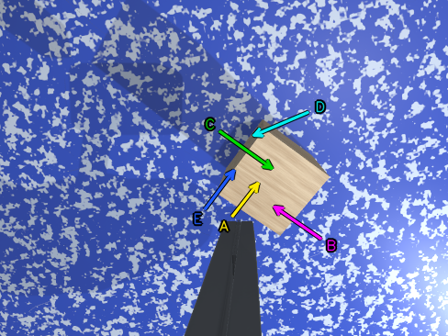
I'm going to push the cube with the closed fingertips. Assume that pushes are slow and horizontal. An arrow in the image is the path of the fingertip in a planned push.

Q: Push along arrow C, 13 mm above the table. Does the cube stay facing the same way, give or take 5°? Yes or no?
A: Yes
